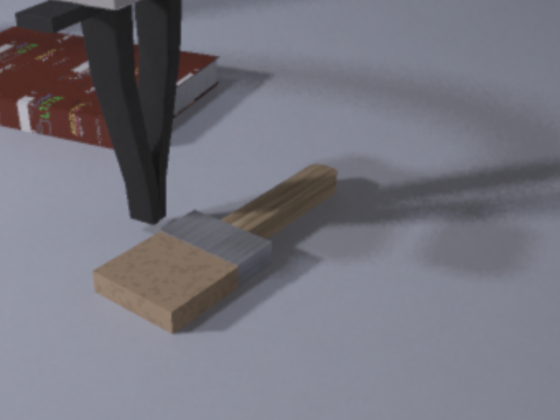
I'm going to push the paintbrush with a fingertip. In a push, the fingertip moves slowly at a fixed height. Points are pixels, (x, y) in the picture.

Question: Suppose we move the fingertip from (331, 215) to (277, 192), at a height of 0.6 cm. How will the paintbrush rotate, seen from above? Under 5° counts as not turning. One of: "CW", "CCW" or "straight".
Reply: CCW
